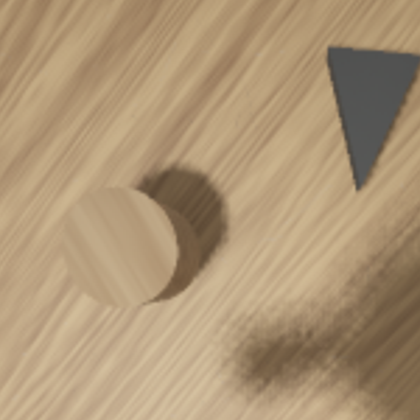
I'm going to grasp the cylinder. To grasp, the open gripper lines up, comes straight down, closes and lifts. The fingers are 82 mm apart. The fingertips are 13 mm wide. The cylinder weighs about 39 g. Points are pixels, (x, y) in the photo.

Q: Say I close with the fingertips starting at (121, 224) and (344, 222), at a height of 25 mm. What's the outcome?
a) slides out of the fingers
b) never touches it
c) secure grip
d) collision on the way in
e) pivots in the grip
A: d
